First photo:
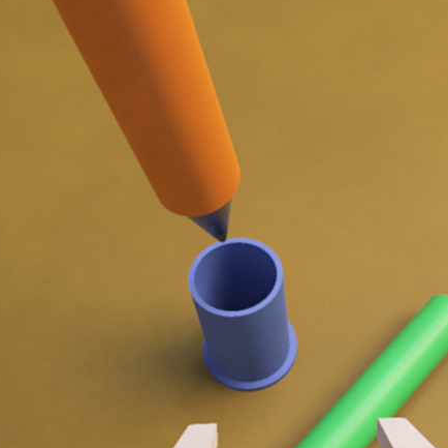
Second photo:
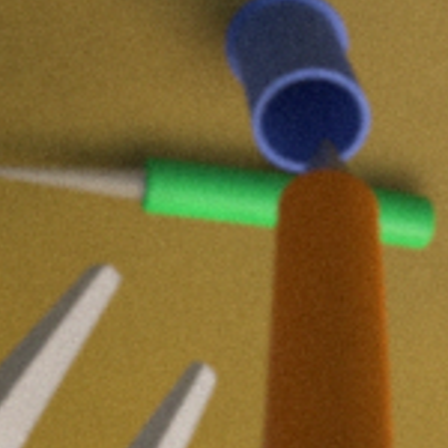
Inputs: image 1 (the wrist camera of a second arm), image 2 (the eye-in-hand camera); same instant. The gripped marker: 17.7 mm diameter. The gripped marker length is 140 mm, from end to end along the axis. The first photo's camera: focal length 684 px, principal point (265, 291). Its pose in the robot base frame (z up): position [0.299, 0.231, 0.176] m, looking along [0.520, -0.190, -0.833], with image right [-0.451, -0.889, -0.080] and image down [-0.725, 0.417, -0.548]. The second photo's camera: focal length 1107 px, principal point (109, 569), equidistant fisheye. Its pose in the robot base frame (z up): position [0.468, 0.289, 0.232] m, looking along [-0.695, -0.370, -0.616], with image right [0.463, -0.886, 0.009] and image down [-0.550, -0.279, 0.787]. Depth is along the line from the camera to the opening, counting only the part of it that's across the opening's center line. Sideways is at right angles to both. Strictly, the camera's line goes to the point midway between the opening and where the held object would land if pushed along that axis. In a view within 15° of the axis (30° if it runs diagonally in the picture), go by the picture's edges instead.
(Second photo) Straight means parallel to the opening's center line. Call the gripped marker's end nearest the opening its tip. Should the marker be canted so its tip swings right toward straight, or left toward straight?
Left
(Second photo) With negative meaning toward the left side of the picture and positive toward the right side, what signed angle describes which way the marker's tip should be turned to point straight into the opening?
-8°
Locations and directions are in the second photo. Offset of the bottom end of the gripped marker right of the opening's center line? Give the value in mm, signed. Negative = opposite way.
1.5
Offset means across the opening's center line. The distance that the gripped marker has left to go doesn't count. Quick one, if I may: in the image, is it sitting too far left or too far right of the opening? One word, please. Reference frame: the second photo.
right
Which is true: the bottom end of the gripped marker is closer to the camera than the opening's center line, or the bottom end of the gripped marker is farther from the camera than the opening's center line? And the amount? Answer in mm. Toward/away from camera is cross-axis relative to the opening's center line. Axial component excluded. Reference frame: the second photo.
closer, 1.9 mm
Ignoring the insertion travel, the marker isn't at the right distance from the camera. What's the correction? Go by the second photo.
Move it farther from the camera.
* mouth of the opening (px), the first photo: (235, 275)
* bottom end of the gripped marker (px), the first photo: (222, 239)
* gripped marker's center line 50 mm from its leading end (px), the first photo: (160, 91)
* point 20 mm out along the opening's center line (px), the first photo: (224, 224)
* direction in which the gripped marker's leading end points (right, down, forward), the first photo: [0.16, 0.43, 0.89]
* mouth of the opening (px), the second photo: (311, 121)
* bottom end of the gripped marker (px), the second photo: (326, 142)
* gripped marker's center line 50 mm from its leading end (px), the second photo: (328, 304)
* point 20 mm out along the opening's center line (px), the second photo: (328, 173)
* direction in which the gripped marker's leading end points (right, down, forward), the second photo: [0.14, -0.79, 0.60]
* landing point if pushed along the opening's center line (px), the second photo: (316, 111)
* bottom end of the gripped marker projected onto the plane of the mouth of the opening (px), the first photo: (229, 269)
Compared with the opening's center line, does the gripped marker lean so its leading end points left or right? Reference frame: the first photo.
right
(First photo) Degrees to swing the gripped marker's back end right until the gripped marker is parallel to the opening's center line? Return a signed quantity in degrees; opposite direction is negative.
6
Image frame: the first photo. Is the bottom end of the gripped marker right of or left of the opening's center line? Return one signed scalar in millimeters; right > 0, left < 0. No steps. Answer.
-1.2
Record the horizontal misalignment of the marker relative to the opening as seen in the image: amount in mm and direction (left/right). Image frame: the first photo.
1.2 mm left
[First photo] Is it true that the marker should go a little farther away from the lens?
No
